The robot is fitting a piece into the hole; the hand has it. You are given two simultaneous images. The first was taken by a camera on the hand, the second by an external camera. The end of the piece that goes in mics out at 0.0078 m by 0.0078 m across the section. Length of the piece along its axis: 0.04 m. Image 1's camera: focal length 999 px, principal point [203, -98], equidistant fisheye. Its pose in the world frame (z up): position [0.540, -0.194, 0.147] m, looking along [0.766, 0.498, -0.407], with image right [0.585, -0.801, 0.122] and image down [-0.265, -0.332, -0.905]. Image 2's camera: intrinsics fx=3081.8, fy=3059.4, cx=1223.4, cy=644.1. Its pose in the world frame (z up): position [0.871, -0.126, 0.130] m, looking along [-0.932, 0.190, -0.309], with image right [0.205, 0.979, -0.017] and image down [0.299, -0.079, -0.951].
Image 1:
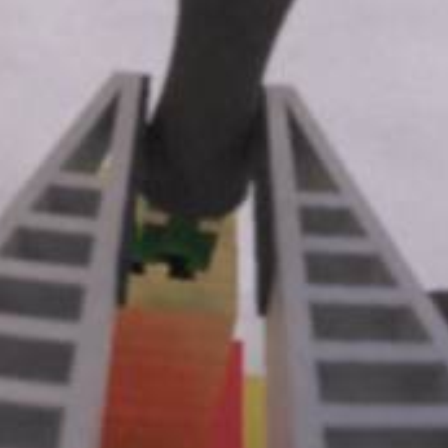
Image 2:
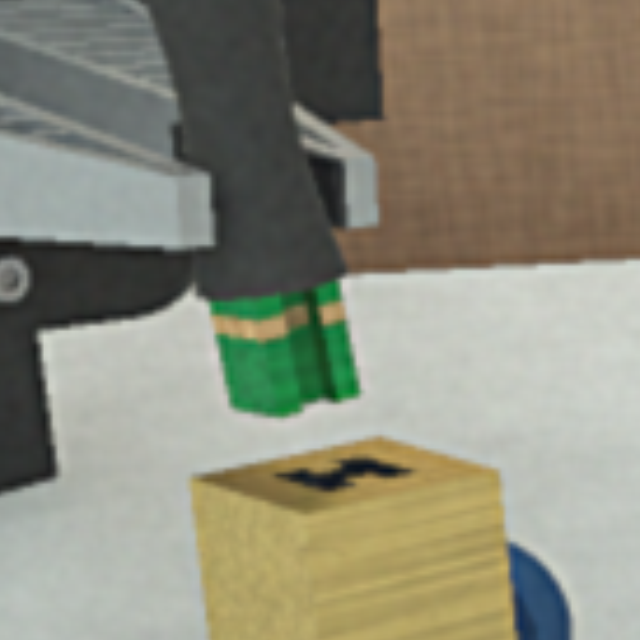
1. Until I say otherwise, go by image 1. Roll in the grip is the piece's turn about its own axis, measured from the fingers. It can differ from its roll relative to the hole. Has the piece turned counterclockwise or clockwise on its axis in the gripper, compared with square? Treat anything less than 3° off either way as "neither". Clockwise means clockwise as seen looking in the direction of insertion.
neither

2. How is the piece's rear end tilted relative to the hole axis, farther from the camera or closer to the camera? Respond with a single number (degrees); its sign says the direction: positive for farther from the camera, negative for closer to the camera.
-3

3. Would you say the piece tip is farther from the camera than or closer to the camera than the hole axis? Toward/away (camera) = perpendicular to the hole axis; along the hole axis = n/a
Closer

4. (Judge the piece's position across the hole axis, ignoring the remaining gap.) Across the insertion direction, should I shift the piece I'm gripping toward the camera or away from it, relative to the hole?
I should shift it away from the camera.
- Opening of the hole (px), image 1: [158, 251]
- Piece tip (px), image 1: [172, 242]
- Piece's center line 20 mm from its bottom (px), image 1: [207, 105]
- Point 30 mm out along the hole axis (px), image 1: [188, 34]
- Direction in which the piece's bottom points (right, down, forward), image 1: [-0.18, 0.87, 0.45]
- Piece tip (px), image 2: [296, 403]
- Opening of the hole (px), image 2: [344, 473]
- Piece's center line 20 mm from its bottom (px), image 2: [248, 169]
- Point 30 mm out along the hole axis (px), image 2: [305, 117]
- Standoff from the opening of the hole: 5.6 mm
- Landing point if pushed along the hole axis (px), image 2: [303, 468]
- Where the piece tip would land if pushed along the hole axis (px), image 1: [167, 278]

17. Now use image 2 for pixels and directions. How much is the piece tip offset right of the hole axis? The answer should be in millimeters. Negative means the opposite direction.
-3.2

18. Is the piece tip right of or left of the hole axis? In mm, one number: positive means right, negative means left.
-3.2
